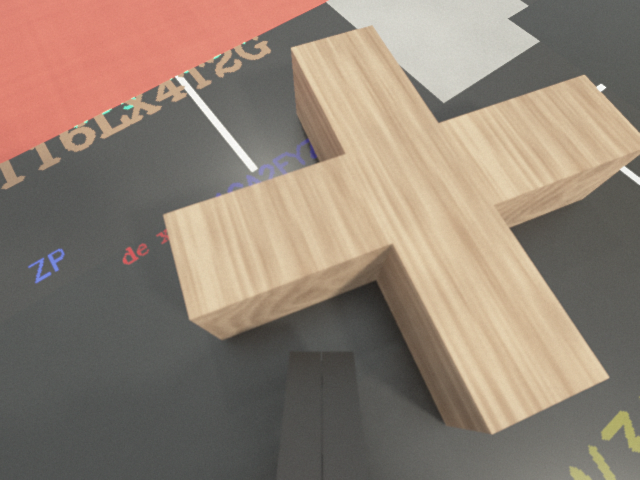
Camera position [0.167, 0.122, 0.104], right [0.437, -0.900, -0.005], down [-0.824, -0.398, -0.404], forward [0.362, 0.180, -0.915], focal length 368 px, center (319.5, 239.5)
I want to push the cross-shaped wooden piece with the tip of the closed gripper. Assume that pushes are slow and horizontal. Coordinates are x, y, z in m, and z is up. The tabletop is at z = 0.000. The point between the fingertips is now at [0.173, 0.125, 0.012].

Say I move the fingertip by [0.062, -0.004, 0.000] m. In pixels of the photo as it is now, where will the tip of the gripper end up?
[423, 176]

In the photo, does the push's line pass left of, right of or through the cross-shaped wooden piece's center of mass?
Through it

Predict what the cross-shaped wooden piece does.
It slides along with almost no turn.
